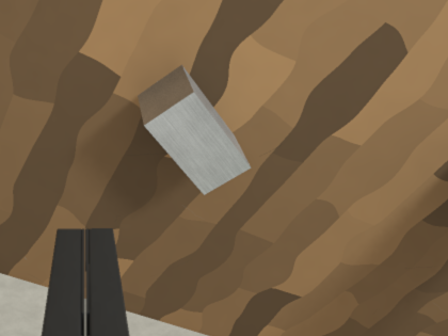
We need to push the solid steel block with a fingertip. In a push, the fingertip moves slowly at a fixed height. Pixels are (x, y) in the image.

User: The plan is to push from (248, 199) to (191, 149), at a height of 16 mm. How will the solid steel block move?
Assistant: It slides, and turns clockwise by about 20° (seen from above).
